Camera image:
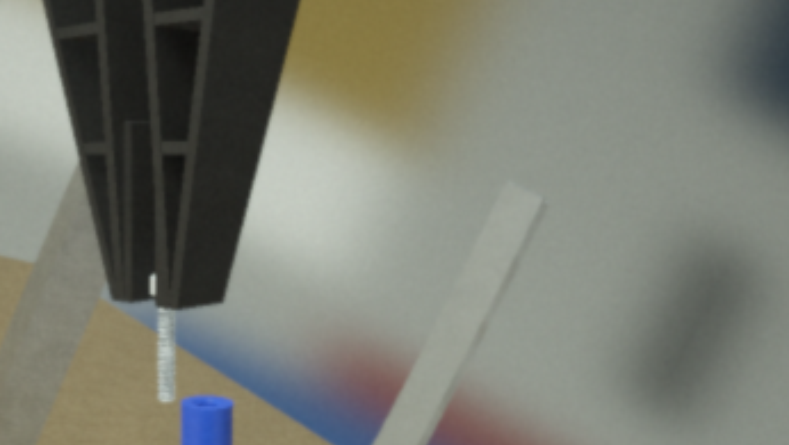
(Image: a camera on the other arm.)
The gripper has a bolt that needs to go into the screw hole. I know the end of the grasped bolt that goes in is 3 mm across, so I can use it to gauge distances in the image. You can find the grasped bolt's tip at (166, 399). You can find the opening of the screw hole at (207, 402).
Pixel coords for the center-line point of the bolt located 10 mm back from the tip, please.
(166, 343)
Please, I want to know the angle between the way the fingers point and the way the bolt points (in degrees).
0
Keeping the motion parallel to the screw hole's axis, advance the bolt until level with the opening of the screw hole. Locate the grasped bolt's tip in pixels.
(166, 407)
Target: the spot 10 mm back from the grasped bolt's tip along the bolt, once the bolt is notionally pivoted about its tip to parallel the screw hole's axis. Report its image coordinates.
(166, 343)
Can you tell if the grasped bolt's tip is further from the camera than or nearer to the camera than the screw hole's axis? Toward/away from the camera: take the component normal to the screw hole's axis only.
nearer
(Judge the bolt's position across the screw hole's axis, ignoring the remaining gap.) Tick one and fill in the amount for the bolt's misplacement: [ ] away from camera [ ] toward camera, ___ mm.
Toward camera, 3.7 mm
